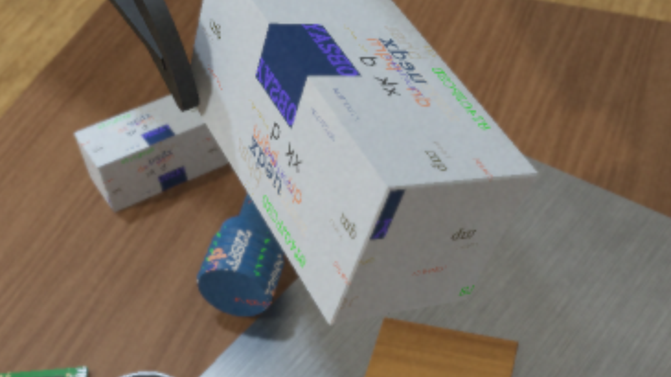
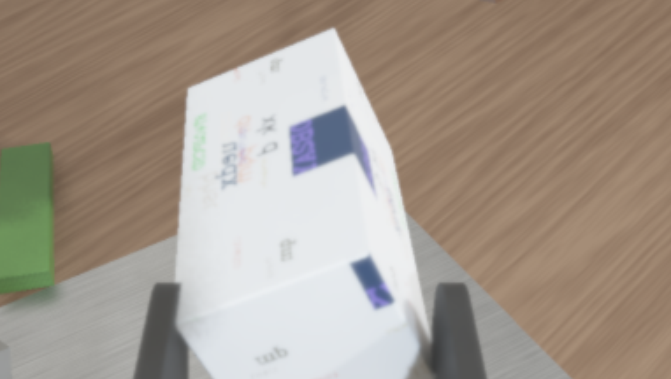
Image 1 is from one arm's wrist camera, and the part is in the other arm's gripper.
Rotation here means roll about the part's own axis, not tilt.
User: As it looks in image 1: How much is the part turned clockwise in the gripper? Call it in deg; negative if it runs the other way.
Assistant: 23
